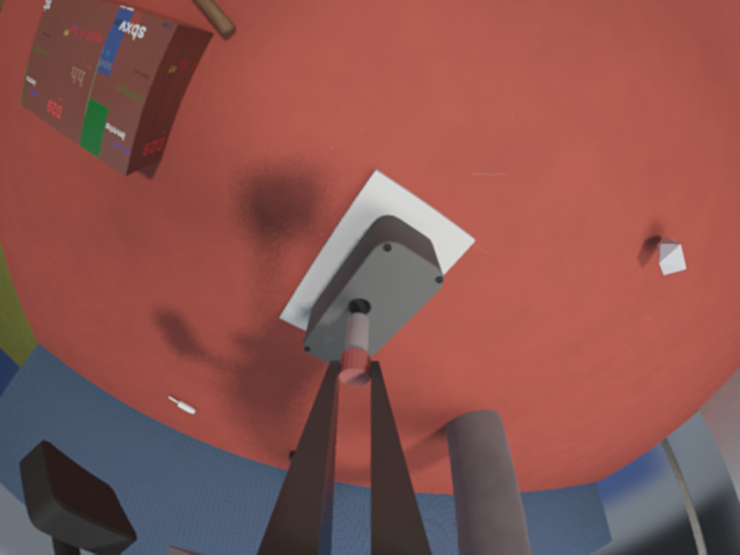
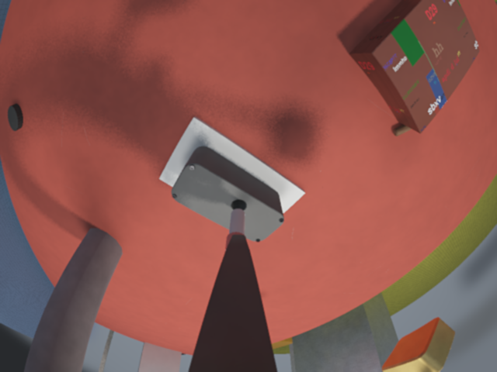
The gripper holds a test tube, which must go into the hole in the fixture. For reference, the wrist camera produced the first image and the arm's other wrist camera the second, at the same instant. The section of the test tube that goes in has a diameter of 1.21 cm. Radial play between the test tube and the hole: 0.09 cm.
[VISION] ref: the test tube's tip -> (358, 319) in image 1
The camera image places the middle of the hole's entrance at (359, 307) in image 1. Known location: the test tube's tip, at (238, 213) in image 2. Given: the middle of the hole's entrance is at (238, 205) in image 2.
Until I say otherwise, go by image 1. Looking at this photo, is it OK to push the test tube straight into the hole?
Yes. It's lined up and straight, so push it straight in.
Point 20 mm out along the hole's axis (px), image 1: (357, 330)
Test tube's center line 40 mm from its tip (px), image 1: (354, 375)
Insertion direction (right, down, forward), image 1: [0.02, -0.56, 0.83]
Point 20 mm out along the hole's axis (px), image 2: (238, 221)
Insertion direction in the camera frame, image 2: [0.00, -0.55, 0.84]
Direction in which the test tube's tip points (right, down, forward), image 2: [0.01, -0.55, 0.83]
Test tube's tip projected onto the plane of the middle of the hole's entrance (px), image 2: (238, 205)
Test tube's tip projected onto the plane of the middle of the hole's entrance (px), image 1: (359, 307)
